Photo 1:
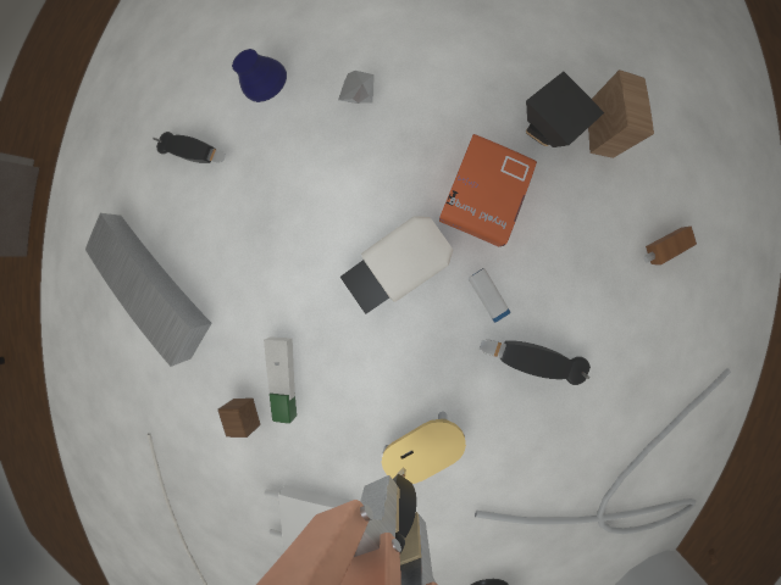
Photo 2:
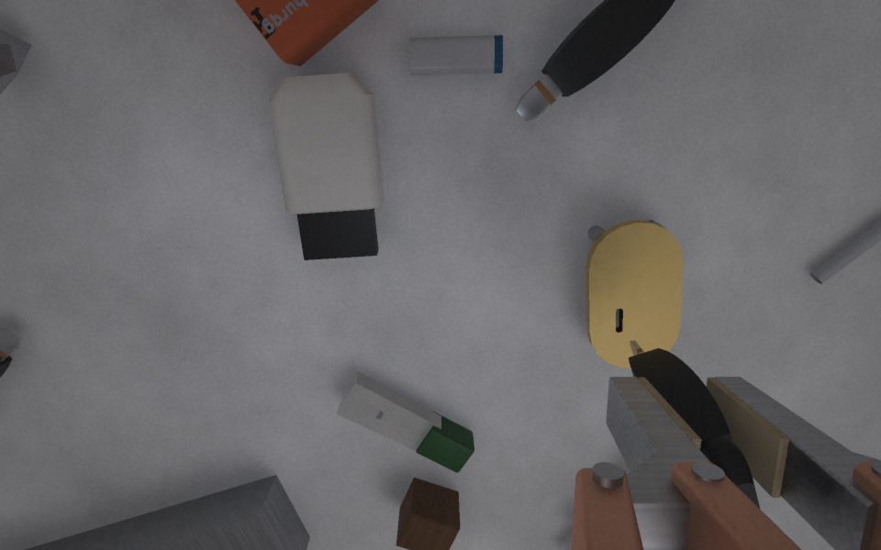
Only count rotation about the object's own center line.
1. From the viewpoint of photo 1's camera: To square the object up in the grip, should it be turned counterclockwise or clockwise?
clockwise

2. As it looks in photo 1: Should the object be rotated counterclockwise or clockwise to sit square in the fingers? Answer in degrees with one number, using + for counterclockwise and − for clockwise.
-21
